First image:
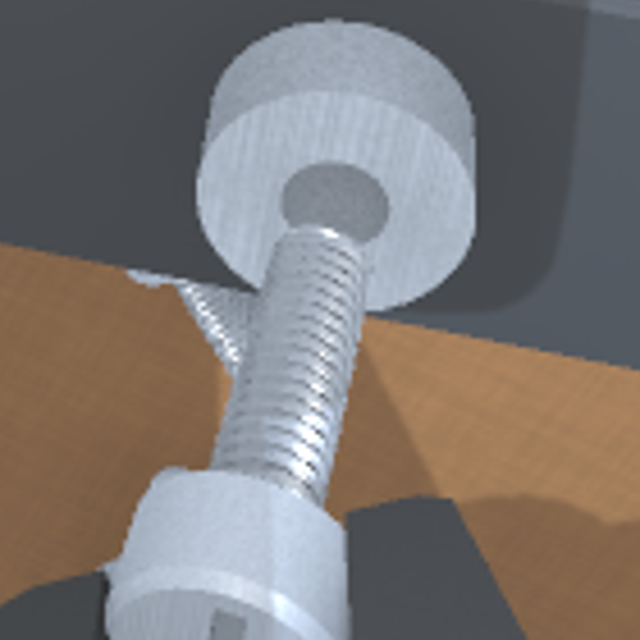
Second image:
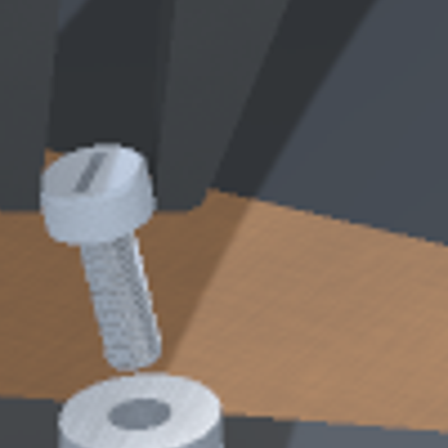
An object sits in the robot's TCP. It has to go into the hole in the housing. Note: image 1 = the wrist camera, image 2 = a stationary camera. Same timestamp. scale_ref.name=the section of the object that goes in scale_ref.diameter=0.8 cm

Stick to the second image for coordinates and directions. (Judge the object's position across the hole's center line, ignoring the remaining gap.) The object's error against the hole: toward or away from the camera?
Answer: Away

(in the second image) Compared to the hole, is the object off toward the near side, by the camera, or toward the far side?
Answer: Toward the far side, 2.1 mm.

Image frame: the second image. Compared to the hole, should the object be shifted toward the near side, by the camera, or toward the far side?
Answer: Toward the near side, 2.1 mm.

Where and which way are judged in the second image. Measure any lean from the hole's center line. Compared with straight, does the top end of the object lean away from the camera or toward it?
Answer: toward

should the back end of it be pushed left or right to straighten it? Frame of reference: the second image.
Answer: right
